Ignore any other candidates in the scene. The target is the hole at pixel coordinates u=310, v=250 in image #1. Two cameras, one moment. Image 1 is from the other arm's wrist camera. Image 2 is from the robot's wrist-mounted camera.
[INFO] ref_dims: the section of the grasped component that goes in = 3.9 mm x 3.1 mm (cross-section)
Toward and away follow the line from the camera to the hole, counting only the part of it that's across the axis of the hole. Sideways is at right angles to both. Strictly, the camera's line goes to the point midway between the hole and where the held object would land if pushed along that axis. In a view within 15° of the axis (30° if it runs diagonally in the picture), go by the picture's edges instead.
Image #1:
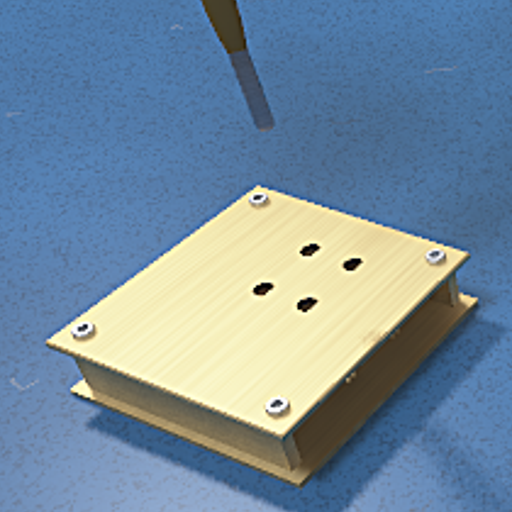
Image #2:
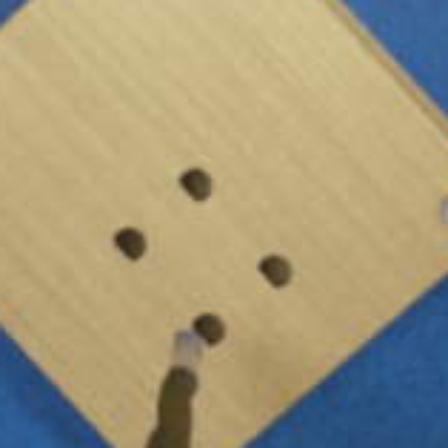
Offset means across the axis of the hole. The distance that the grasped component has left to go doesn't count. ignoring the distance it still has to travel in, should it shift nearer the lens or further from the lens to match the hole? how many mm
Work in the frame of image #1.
further from the lens, 7.5 mm
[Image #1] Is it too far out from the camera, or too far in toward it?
Too far in toward the camera, 7.5 mm.
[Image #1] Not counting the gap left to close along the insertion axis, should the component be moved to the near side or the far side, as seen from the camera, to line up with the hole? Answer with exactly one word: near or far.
far
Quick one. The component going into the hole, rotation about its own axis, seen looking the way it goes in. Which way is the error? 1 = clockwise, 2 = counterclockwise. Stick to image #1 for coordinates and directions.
1
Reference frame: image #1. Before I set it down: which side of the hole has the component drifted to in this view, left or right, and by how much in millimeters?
Left, 1.6 millimeters
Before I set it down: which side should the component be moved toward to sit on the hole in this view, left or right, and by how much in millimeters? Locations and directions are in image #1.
Right, 1.6 millimeters
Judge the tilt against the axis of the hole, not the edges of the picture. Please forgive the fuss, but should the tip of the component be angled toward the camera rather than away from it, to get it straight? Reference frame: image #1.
No
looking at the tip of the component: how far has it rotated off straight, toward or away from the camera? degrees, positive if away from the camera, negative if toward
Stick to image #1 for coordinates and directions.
-5°
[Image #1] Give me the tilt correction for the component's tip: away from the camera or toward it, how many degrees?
Away from the camera, 5°
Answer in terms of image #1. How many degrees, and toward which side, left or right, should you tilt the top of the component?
4 degrees, right
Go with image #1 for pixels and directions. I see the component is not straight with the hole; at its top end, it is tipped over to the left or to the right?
It is tipped to the left.
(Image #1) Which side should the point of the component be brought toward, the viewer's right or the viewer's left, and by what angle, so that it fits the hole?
The viewer's left, 4°
